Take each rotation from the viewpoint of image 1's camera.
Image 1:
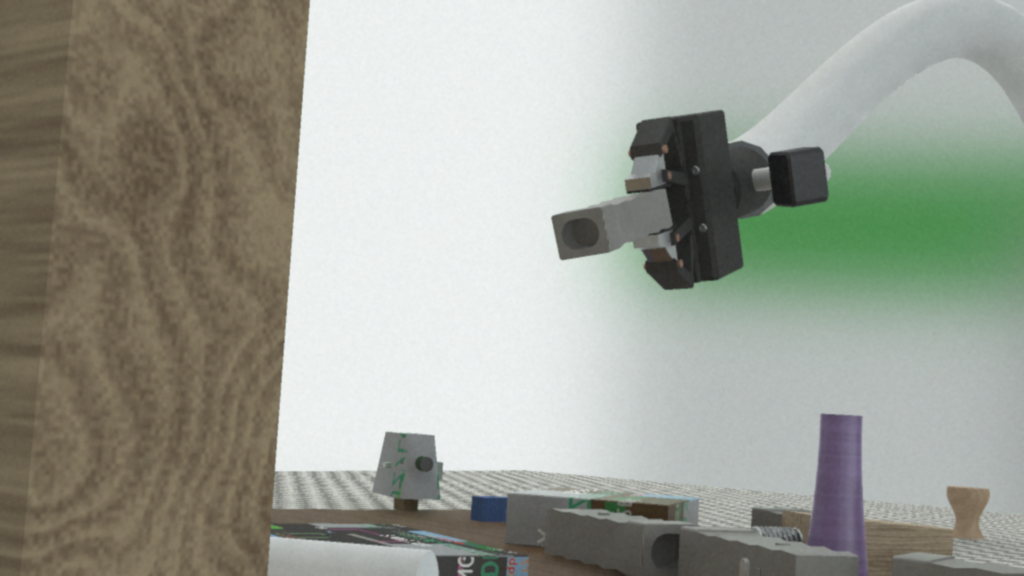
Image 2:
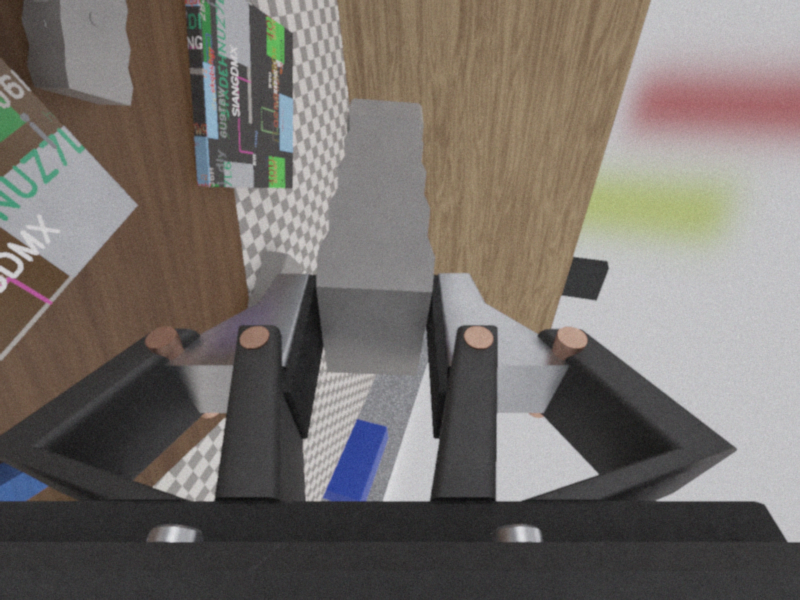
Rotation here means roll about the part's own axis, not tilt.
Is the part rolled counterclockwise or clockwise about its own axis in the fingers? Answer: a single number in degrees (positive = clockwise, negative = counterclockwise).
-4

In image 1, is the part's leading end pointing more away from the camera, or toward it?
toward
